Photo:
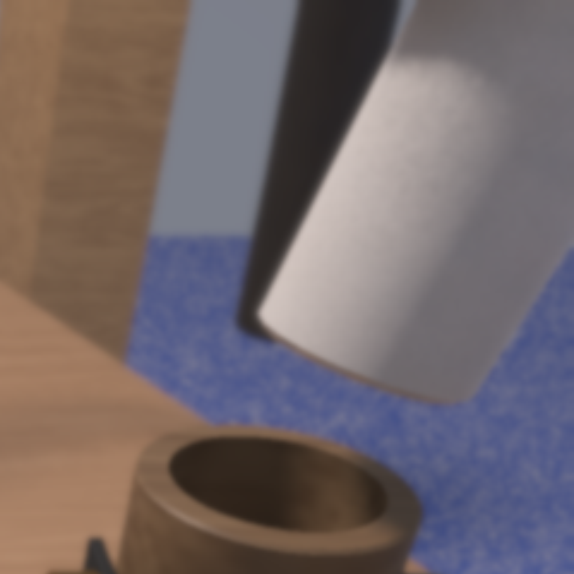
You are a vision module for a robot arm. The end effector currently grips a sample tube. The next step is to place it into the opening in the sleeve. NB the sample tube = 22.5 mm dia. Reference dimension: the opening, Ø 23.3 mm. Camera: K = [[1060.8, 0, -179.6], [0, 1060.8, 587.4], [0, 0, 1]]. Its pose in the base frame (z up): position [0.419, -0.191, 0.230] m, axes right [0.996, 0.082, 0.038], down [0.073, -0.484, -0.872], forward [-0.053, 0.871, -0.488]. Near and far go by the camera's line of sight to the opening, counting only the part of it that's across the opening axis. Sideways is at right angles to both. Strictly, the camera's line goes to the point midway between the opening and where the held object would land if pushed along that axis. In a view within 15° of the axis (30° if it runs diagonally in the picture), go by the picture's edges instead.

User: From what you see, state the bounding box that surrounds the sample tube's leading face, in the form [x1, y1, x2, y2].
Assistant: [265, 320, 457, 405]

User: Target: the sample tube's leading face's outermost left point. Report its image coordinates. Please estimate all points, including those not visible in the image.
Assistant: (266, 324)

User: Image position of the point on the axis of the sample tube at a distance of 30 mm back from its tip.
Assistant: (533, 53)

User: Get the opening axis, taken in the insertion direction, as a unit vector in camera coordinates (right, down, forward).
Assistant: [-0.01, 0.83, 0.55]

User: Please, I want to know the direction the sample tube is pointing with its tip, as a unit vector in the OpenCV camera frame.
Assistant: [-0.26, 0.81, 0.52]

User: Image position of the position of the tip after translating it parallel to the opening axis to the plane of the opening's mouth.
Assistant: (322, 479)

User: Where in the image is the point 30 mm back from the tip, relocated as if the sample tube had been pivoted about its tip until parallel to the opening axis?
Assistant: (457, 41)

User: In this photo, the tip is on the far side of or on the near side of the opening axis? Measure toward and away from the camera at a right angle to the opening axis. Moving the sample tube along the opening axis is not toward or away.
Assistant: far side

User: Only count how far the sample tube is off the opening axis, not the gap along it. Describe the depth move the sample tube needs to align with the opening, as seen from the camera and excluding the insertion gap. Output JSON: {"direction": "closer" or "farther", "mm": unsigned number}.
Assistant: {"direction": "closer", "mm": 3}

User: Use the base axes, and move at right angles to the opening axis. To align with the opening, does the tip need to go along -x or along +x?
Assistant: -x

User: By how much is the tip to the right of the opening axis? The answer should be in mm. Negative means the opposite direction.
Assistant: 5

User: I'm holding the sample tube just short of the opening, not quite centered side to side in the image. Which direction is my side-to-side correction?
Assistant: Leftward.

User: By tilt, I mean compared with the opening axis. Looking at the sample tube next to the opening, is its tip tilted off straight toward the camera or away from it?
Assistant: Its tip is tilted off toward the camera.

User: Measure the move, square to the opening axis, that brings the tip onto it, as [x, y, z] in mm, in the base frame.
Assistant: [-5.4, -0.7, -0.2]

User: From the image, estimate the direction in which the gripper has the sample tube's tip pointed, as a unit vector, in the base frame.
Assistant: [-0.23, 0.04, -0.97]

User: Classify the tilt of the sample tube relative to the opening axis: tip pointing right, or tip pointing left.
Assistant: left

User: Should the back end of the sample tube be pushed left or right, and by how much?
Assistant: Left, 12.4°

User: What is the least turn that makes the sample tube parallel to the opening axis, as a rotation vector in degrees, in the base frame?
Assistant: [2, -14, -1]
